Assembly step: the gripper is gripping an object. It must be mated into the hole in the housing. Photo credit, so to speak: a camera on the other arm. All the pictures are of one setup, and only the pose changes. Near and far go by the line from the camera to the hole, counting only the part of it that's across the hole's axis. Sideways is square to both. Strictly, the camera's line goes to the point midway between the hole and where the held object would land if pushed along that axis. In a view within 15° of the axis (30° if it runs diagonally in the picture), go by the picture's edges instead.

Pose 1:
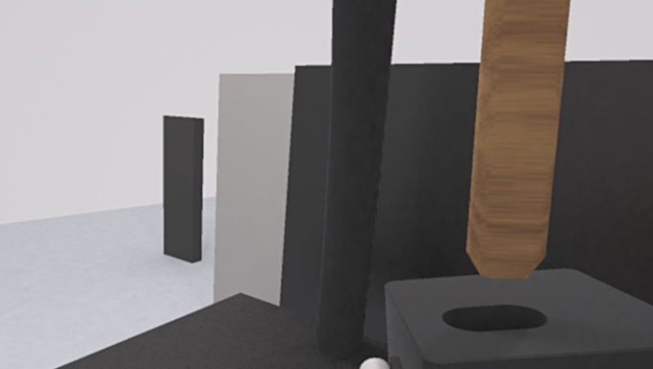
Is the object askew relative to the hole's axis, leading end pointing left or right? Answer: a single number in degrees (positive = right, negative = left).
-4
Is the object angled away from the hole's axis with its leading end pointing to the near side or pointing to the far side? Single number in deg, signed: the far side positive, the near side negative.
-5

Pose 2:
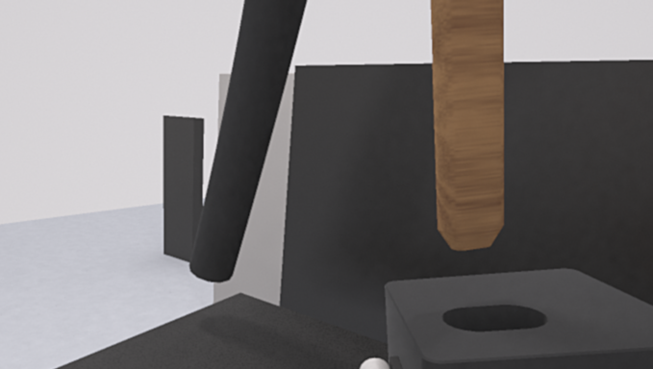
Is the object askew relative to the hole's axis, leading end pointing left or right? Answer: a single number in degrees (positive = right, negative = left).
0
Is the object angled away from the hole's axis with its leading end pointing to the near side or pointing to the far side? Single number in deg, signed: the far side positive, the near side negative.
0

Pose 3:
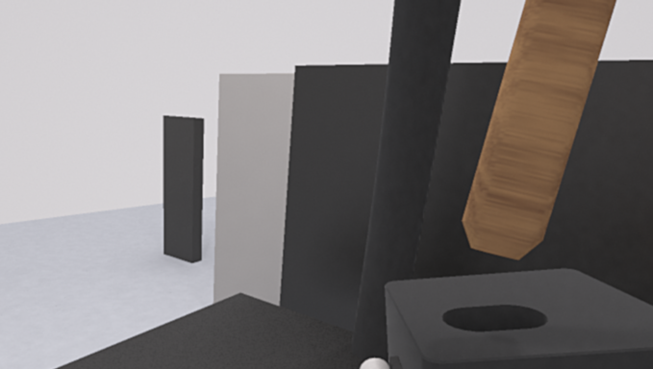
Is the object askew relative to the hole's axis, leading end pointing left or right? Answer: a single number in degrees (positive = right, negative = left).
-15
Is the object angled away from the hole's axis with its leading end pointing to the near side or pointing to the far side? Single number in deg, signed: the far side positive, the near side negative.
-12

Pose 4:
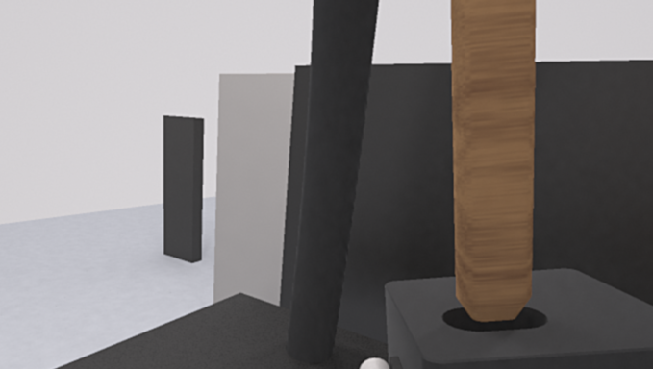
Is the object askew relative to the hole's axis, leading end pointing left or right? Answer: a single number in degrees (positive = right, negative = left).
0
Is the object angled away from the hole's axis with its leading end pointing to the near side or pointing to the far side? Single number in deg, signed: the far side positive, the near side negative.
0
